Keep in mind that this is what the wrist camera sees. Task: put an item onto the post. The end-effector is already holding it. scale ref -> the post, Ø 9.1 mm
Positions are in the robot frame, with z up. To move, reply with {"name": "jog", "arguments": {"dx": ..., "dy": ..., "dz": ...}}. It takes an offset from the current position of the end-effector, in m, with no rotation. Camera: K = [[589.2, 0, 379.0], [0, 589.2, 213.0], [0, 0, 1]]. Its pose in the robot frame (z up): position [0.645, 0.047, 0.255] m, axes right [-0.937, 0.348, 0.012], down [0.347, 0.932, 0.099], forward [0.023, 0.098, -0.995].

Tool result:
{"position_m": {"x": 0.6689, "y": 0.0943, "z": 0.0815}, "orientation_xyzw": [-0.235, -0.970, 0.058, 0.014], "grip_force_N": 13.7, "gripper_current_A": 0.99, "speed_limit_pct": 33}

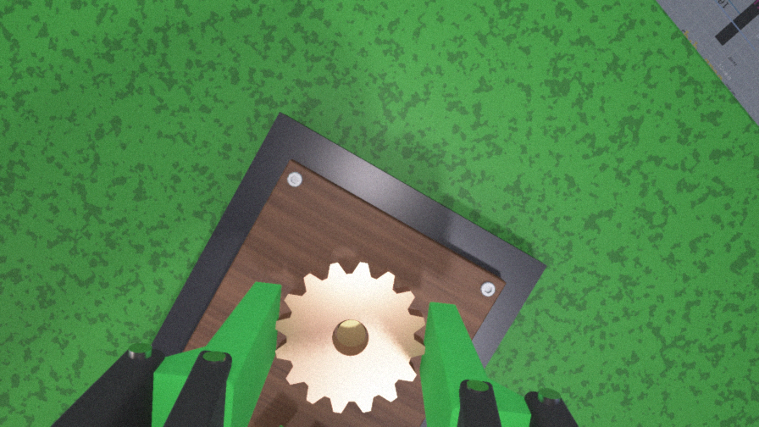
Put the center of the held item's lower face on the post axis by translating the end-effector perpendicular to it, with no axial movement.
{"name": "jog", "arguments": {"dx": 0.0009, "dy": 0.0020, "dz": 0.0000}}
